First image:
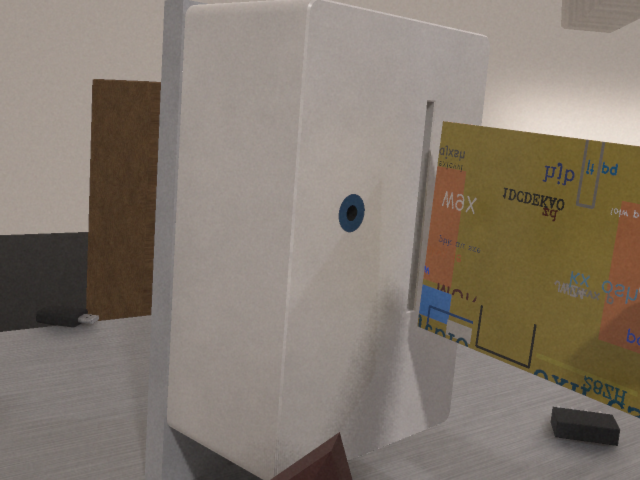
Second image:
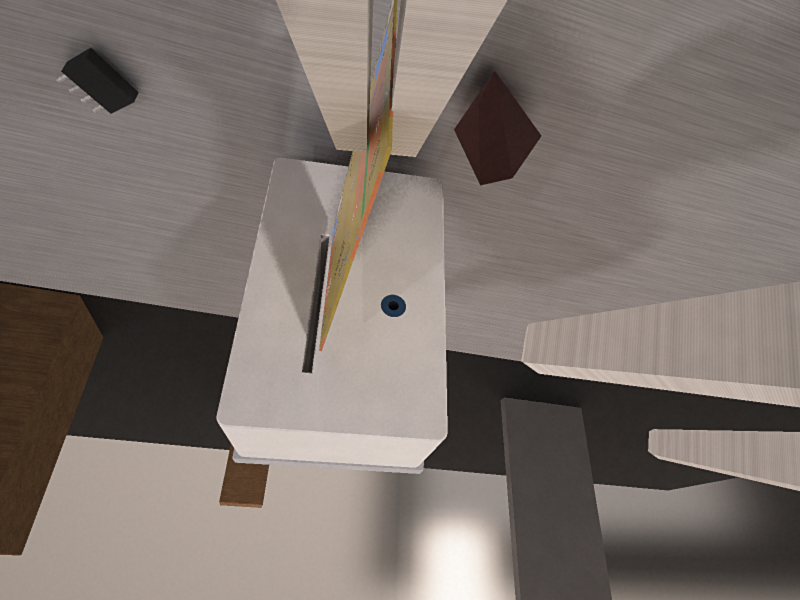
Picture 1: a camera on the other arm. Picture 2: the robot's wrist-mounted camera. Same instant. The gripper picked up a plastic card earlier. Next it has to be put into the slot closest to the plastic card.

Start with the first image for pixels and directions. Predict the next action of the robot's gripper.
Tilt the plastic card's tail end 3.1 degrees toward the top of the picture and 6.9 degrees further from the camera, pivoting on its tip. Move the plastic card 4.0 mm toward the top of the picture and 3.0 mm further from the camera. Then slide it straight in.
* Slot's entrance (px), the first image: (421, 208)
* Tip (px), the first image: (430, 226)
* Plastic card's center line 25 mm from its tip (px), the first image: (507, 247)
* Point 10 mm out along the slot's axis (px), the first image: (452, 214)
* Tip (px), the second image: (328, 281)
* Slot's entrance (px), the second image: (316, 297)
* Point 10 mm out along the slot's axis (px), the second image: (317, 283)
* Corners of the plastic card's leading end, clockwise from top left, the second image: (333, 225), (336, 225), (322, 347), (319, 347)
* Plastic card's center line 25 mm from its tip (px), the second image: (340, 238)
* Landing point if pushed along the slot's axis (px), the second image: (328, 290)
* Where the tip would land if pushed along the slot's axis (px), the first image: (411, 222)
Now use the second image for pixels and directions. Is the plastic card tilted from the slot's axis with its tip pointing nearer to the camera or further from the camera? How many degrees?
1.3 degrees nearer
